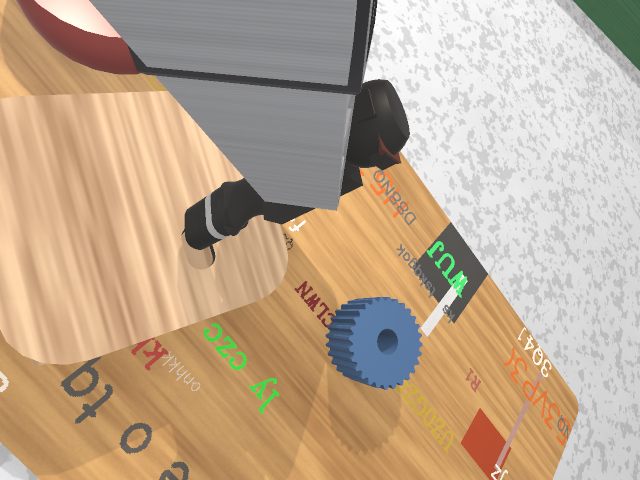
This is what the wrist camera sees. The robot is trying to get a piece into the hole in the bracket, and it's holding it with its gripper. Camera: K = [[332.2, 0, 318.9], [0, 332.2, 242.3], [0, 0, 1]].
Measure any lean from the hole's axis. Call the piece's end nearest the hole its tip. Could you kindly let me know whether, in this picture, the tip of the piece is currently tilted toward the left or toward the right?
The tip is tilted toward the left.
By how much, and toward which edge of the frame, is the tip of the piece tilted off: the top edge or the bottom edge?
11° toward the bottom edge
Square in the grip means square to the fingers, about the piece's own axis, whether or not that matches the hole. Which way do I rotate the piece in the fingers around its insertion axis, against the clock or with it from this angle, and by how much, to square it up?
With the clock, 30°
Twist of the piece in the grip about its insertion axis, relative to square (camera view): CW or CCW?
CCW
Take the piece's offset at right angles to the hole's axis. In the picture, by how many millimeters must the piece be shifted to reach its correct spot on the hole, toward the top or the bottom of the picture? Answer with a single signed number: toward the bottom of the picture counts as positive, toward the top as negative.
+4.8 mm
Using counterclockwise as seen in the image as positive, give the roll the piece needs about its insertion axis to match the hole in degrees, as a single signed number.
16
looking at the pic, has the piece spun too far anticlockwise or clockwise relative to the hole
clockwise
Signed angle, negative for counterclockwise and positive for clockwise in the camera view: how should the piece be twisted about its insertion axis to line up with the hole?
-16°
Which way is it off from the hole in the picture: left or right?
Left
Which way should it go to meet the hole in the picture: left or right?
Right
